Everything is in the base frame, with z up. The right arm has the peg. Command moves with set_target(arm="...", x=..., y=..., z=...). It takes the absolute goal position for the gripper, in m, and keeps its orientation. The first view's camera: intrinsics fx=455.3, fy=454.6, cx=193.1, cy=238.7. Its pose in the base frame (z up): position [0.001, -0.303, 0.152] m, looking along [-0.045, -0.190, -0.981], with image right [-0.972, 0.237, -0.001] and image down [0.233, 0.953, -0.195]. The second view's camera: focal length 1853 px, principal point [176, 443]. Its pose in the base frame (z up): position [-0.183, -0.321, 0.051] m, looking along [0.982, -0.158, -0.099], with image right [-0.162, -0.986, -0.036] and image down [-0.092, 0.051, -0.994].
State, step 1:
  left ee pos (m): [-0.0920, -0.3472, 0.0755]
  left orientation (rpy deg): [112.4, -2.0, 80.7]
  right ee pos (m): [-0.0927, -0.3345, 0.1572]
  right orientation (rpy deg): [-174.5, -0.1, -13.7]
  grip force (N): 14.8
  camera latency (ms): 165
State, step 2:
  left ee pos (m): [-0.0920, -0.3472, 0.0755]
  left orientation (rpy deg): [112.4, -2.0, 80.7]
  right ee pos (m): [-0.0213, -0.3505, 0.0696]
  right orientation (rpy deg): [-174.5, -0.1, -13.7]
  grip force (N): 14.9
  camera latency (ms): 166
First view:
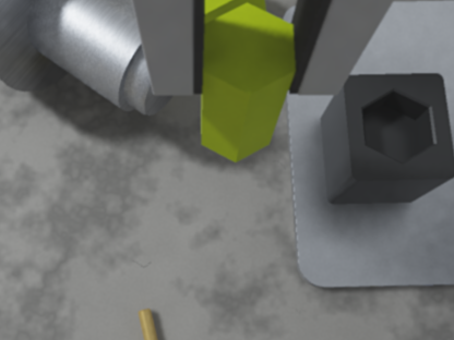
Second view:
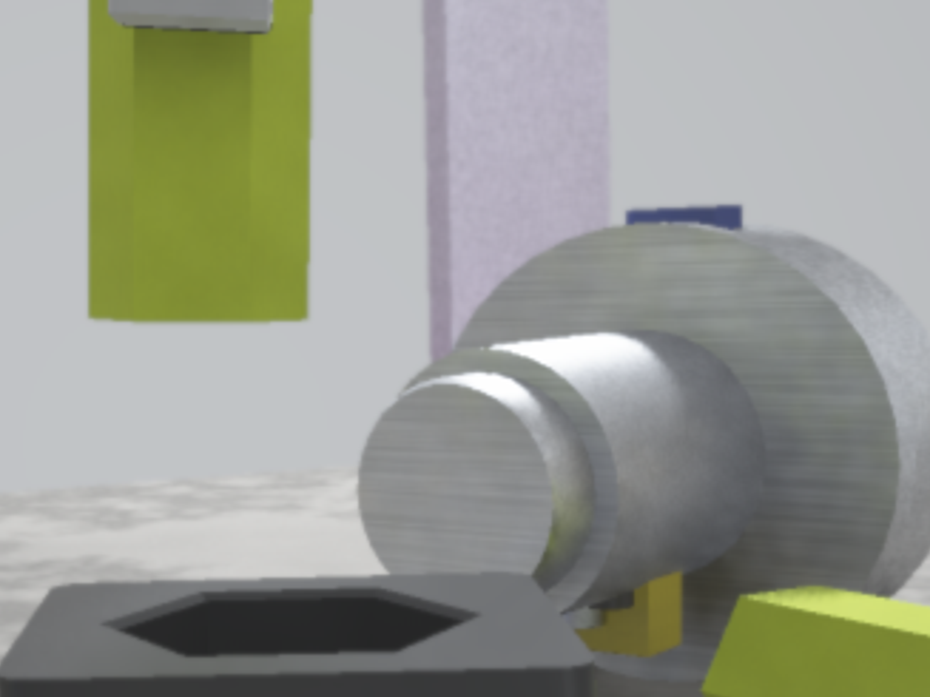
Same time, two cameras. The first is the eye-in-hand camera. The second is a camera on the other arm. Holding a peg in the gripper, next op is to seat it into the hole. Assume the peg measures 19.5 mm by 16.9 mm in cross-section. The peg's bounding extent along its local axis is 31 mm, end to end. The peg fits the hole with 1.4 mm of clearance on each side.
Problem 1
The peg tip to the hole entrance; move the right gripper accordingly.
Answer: set_target(arm="right", x=-0.0715, y=-0.3469, z=0.0524)
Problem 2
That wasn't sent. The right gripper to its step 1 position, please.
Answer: set_target(arm="right", x=-0.0927, y=-0.3345, z=0.1572)
